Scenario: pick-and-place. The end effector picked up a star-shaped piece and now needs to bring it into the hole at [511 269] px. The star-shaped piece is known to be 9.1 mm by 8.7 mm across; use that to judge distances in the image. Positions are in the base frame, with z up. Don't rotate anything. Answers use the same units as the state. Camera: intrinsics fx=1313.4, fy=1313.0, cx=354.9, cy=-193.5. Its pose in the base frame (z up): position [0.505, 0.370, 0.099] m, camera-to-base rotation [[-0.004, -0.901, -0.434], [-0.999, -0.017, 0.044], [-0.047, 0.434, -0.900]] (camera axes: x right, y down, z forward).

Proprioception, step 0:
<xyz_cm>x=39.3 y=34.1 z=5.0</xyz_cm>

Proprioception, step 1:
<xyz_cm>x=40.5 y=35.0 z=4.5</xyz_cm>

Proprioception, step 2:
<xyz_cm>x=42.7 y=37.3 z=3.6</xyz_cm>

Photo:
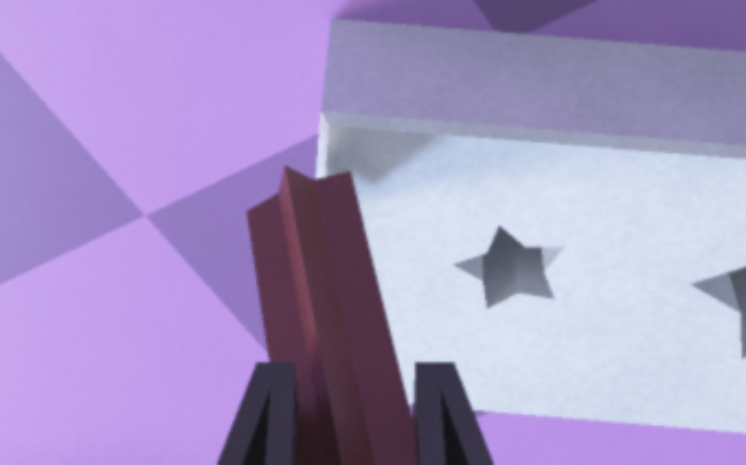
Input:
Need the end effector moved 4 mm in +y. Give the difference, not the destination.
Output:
x=0.0 y=0.4 z=0.0

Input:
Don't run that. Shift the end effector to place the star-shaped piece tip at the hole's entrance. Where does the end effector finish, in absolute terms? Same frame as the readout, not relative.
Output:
x=41.8 y=35.6 z=3.3

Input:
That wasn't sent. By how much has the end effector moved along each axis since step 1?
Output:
x=2.2 y=2.3 z=-0.9

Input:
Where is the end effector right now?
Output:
x=42.7 y=37.3 z=3.6
